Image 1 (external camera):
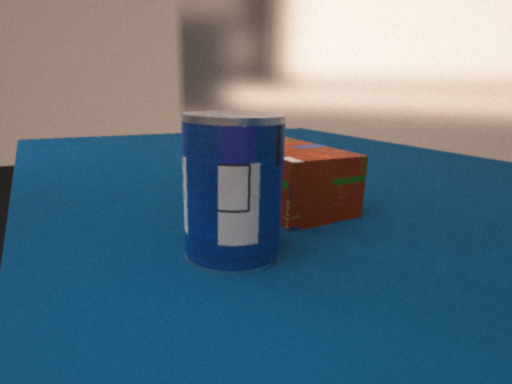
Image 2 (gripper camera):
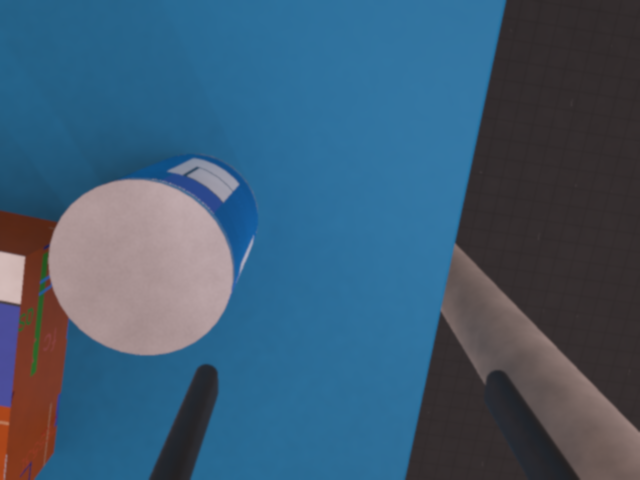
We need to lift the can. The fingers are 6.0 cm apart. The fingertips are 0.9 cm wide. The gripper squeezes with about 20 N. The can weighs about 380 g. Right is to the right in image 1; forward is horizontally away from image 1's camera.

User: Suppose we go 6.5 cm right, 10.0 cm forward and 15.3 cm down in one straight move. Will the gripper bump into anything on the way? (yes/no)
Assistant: yes
